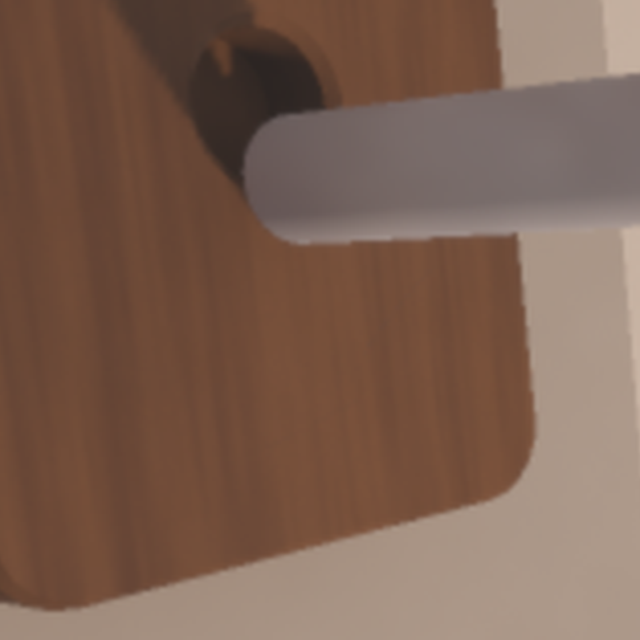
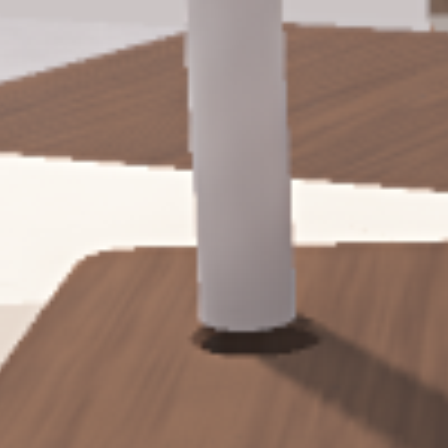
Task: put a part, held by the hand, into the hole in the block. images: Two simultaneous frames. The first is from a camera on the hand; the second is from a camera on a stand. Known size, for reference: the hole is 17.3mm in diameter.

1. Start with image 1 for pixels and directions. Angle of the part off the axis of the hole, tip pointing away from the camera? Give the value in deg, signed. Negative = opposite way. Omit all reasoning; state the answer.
+1
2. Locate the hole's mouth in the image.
(268, 104)
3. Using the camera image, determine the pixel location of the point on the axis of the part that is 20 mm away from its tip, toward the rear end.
(417, 169)
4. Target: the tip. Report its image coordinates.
(299, 179)
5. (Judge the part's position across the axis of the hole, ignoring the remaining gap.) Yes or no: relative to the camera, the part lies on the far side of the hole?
Yes
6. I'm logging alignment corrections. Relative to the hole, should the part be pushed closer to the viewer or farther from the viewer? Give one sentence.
It should be pushed closer to the viewer.
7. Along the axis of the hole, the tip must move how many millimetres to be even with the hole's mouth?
0.3 mm
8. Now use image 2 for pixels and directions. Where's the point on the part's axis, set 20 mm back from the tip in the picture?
(241, 184)
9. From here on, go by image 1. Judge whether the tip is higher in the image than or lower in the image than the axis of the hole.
lower
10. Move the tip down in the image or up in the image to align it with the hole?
up
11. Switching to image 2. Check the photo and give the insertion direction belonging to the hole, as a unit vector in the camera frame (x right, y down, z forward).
[0.07, 0.99, 0.09]
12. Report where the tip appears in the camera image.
(248, 315)
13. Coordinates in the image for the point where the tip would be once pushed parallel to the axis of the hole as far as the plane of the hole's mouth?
(248, 317)
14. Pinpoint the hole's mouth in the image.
(259, 334)
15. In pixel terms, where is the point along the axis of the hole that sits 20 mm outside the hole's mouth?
(251, 199)
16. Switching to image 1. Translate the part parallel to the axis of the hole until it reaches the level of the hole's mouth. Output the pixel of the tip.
(298, 179)
